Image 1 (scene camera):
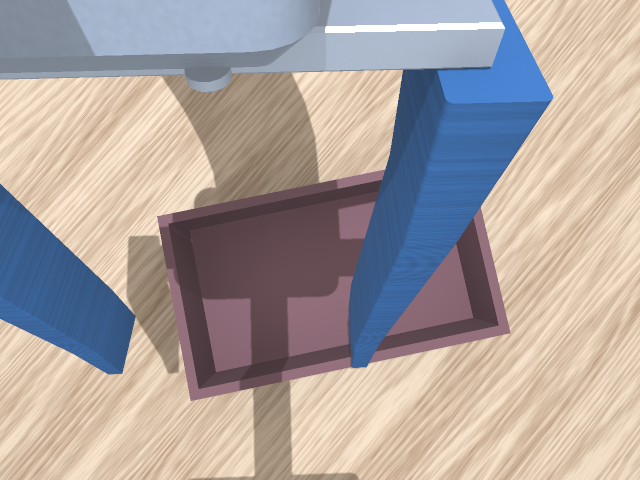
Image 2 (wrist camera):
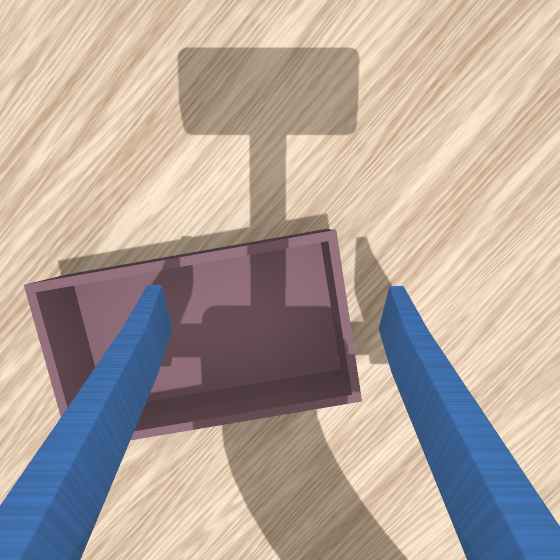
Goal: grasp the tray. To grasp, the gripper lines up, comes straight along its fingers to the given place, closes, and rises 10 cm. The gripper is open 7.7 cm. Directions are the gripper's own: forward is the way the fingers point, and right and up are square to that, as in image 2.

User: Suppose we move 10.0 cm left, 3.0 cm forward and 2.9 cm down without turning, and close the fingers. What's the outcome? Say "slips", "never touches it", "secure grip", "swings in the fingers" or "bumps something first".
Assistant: secure grip

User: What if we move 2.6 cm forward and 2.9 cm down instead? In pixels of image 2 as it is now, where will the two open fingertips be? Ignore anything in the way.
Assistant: [191, 316] and [359, 317]

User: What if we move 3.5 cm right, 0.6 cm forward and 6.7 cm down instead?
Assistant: [267, 401] and [426, 402]
